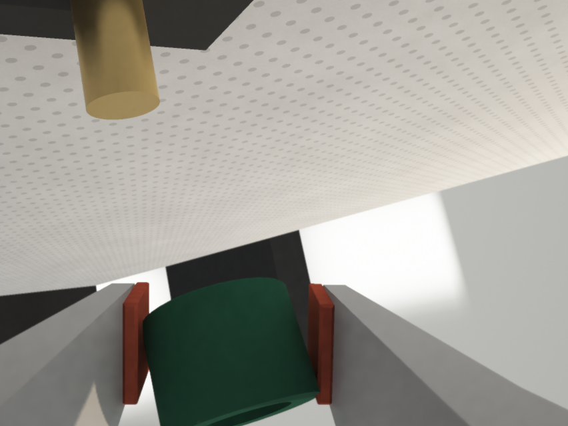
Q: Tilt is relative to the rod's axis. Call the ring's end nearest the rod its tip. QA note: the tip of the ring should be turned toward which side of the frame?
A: Right

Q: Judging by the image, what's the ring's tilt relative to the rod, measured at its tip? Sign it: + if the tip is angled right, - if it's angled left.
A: -3°

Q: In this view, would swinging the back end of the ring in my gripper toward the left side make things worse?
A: No

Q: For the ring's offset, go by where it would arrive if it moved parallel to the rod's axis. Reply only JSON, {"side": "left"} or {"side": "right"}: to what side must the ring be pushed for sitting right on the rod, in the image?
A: {"side": "left"}

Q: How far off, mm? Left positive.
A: -10.9 mm

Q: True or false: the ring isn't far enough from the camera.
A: True

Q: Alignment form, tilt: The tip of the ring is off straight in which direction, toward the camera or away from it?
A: The tip is off straight by 15° away from the camera.

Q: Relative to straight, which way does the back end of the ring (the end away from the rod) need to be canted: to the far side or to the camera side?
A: Far side
